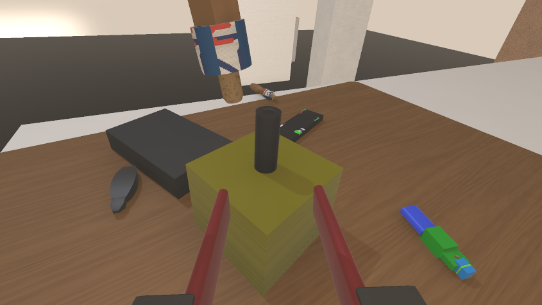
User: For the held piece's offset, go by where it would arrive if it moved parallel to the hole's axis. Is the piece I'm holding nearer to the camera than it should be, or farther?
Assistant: It's nearer than it should be.

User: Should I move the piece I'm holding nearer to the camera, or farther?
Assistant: I should move it farther.

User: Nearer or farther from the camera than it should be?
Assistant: nearer

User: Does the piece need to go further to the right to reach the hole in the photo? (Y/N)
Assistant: Y

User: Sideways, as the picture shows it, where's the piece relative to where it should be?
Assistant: Too far left

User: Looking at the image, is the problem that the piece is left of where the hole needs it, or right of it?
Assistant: It's left of it.

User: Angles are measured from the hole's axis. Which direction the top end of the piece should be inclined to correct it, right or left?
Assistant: It should be inclined to the right.

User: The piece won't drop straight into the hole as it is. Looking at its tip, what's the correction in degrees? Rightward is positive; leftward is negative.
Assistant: -11°

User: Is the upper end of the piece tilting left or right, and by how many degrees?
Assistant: Left, 11 degrees
